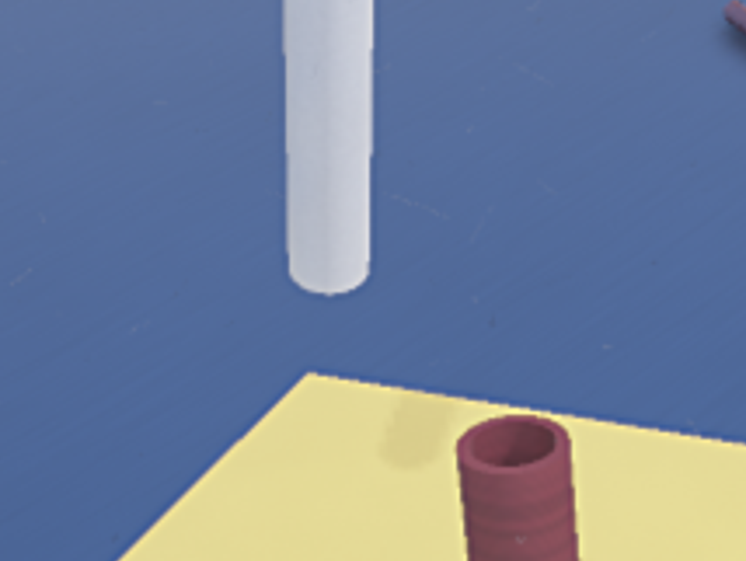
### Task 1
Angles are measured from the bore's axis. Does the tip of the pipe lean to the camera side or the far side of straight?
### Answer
It leans to the far side, by 15.3°.

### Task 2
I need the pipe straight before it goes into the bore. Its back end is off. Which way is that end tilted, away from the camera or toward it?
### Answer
Toward the camera.

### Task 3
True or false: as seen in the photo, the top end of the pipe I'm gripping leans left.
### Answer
False

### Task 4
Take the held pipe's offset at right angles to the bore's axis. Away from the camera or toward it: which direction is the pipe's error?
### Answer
Away from the camera.

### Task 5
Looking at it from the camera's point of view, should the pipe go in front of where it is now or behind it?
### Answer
front

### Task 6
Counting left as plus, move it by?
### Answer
-17.6 mm

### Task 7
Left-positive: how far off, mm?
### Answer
17.6 mm

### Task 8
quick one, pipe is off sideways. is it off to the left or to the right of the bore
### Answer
to the left
